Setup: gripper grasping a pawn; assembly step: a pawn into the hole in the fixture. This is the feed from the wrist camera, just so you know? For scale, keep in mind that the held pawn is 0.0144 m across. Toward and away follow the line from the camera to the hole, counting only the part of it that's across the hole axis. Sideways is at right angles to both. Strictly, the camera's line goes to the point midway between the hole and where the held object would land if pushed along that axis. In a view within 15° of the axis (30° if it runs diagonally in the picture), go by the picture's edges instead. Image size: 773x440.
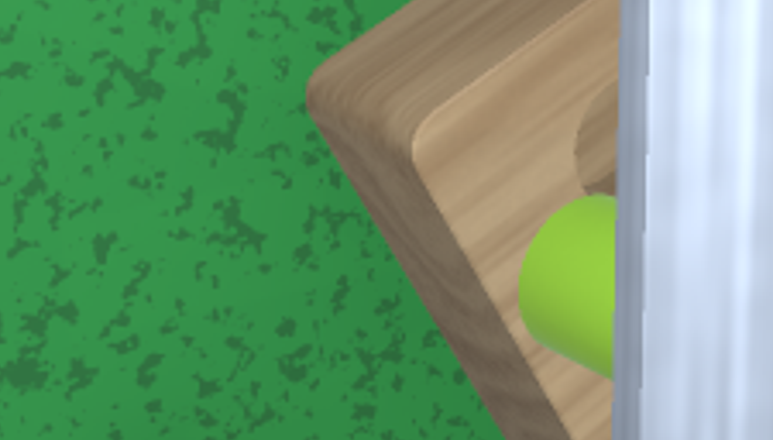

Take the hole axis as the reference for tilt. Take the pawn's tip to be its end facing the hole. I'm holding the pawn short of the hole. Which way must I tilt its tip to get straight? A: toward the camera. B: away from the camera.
B
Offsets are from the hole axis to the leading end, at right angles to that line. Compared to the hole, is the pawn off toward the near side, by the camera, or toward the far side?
Toward the near side, 13 mm.
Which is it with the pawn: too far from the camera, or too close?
Too close to the camera, 13 mm.
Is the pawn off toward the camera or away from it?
toward
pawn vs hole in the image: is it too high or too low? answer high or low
low
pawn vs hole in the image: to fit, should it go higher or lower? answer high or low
high
